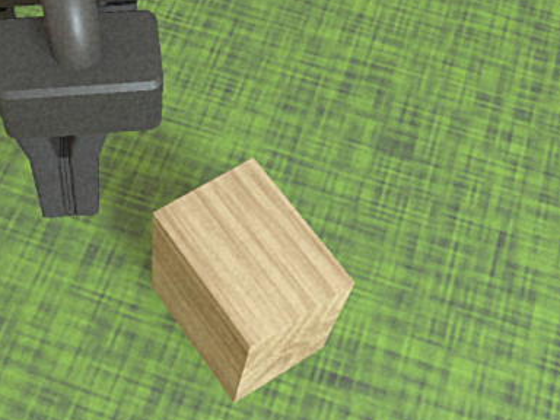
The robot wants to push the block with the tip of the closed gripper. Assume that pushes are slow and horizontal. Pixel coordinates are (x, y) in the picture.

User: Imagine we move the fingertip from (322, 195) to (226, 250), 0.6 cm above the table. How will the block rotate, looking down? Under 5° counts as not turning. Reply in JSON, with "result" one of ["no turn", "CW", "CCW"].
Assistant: {"result": "CCW"}
